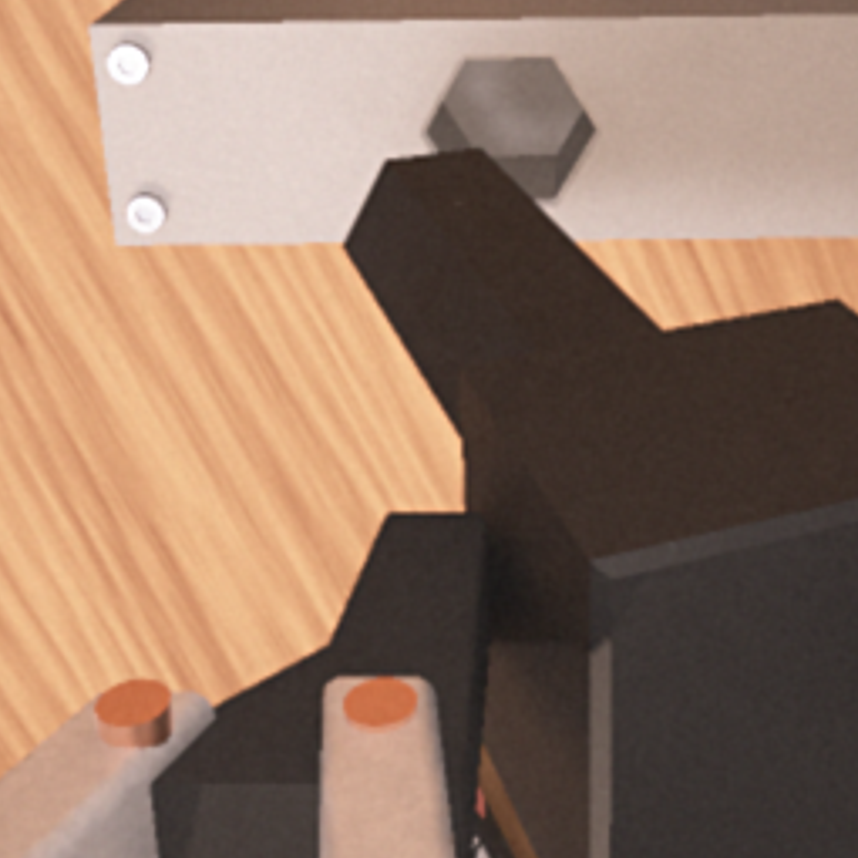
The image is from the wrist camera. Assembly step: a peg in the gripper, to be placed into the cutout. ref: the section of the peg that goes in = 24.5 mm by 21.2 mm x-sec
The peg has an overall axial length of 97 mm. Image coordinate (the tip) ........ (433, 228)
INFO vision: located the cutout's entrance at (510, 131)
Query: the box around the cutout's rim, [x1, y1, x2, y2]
[429, 59, 591, 202]
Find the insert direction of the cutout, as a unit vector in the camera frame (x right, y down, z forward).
[0.01, -0.33, 0.94]
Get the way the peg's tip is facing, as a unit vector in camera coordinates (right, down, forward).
[-0.35, -0.32, 0.88]
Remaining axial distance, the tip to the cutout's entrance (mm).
33 mm
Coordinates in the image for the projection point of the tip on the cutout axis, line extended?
(501, 212)
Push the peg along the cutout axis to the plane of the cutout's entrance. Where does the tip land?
(452, 146)
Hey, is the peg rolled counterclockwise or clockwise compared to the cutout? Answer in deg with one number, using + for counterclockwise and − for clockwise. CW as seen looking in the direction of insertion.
0
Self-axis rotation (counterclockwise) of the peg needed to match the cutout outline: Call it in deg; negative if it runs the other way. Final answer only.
0
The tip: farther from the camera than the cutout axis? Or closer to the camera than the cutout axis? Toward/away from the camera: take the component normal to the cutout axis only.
Farther
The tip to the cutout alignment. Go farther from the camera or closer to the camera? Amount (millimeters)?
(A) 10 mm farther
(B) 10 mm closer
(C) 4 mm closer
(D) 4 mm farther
C
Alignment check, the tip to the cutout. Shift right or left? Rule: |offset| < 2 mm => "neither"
Right
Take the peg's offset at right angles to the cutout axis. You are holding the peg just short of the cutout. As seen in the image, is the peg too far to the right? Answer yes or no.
No
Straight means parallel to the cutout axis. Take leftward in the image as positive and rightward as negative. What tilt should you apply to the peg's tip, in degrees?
-21°
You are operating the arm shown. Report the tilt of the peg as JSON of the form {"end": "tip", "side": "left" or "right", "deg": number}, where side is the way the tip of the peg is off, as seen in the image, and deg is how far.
{"end": "tip", "side": "left", "deg": 21}
